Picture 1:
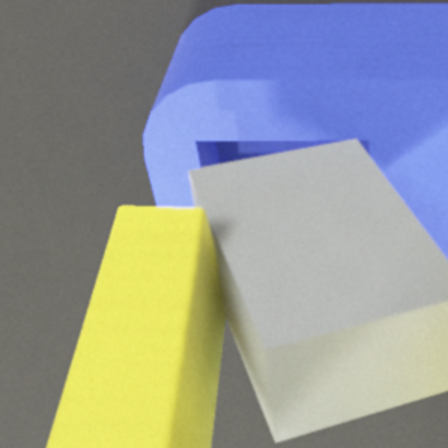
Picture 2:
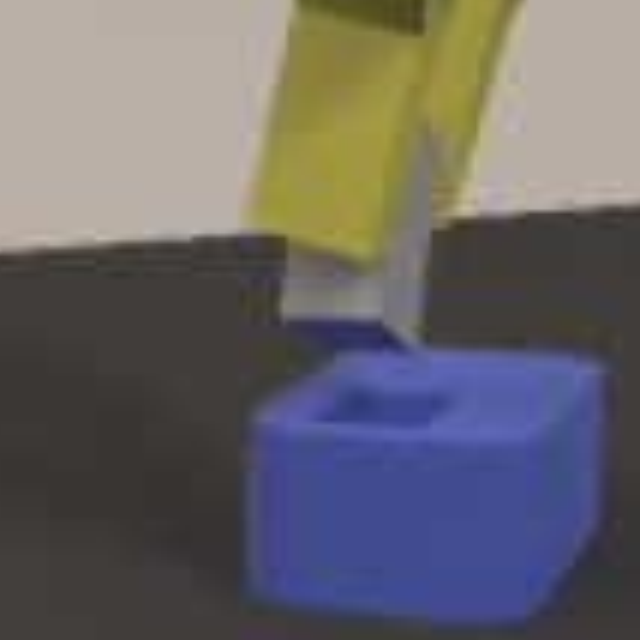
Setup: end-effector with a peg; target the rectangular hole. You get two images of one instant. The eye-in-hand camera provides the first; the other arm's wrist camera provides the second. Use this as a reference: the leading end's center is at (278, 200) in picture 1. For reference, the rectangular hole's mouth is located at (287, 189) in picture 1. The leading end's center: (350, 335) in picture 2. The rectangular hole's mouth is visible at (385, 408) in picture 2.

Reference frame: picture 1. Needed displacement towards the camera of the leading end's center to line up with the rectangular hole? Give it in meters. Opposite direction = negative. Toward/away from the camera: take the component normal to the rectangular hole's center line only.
-0.005
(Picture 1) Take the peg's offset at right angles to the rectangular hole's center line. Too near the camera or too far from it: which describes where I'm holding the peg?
Too near the camera.
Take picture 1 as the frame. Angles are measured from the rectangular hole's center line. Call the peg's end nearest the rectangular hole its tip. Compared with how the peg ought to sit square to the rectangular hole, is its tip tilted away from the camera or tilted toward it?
Away from the camera
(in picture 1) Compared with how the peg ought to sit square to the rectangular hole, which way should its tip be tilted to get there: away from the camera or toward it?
Toward it
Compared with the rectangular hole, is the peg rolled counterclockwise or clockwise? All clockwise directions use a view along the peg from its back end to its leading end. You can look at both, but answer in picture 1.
Clockwise
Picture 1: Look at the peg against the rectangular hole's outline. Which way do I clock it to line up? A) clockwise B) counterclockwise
B
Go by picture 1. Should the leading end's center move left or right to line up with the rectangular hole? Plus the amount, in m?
0.001 m right
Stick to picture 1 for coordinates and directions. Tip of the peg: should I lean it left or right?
Right.
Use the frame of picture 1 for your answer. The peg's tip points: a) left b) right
a
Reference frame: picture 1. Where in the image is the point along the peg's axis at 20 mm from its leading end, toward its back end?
(329, 292)
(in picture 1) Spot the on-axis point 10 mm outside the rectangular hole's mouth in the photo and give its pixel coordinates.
(282, 230)
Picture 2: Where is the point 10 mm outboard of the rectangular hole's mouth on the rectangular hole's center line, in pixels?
(386, 340)
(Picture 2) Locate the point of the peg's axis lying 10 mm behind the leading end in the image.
(357, 268)
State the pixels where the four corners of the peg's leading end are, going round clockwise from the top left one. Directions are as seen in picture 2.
(280, 315), (378, 319), (417, 353), (323, 349)
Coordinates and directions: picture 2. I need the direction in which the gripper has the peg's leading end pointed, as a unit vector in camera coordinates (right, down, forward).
[-0.14, 0.98, -0.14]
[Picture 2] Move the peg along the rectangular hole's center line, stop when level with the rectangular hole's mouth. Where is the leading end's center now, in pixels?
(348, 405)
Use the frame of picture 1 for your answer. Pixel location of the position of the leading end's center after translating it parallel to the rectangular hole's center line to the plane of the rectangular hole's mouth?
(284, 158)
